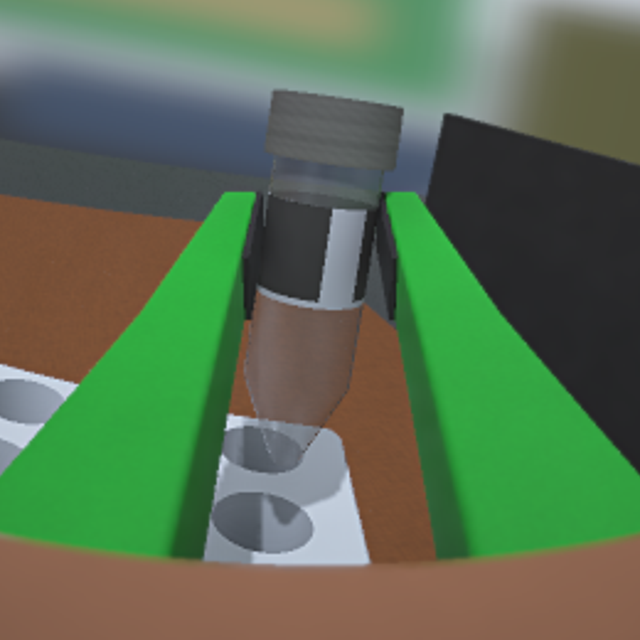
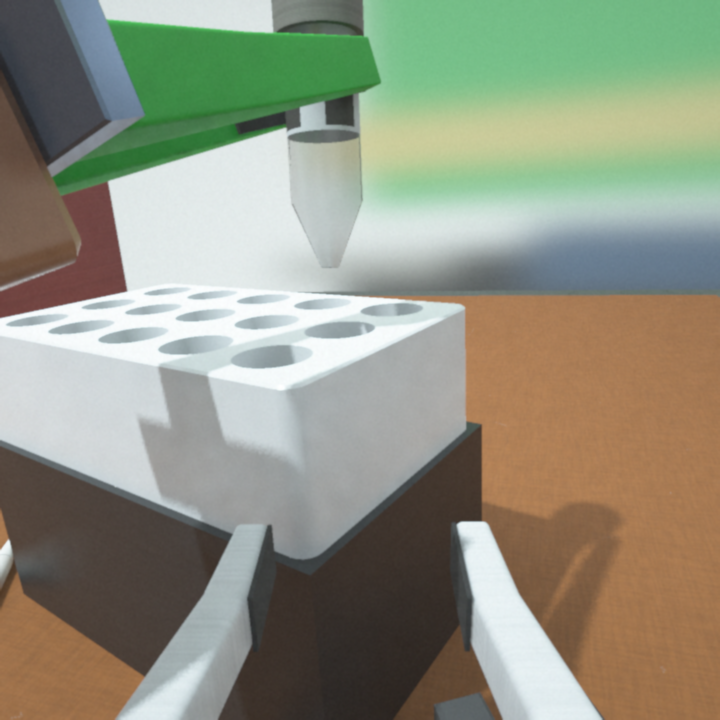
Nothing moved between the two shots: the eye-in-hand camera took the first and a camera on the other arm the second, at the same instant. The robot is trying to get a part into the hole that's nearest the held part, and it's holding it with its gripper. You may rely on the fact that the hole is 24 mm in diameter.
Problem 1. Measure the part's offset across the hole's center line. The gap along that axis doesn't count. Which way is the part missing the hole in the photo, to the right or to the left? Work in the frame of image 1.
It's missing it to the right.

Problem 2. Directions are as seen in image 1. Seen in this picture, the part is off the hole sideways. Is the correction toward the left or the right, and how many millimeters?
Toward the left, 2 mm

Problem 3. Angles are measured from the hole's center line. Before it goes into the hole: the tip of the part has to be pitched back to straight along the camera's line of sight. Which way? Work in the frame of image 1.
Away from the lens

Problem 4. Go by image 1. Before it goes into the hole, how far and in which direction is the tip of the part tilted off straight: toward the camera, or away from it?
5° toward the camera

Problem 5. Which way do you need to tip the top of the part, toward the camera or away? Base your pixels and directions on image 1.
toward

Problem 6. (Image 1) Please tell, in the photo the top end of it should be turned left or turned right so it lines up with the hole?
right

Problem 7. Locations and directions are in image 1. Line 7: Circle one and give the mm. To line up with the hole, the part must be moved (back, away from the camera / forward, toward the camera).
Back, away from the camera, 4 mm
